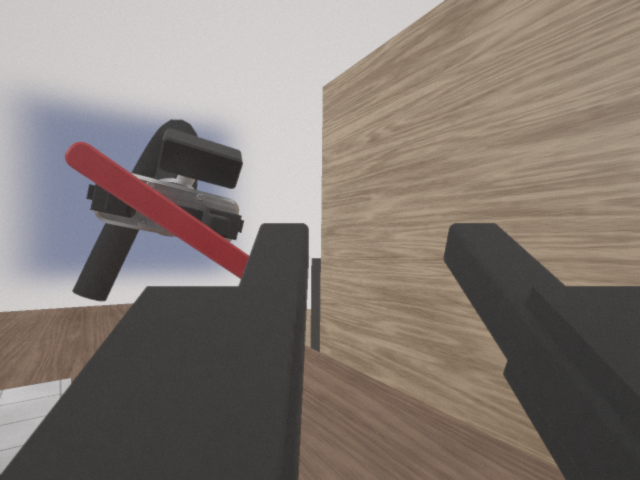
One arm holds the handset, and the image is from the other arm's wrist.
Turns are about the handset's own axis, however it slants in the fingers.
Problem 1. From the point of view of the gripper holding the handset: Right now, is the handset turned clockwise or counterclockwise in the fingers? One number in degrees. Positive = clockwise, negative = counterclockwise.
-23
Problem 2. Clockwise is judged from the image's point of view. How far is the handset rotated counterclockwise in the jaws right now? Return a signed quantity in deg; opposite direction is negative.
-23
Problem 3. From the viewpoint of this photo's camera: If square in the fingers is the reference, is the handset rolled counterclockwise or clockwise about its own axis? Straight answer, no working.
Clockwise
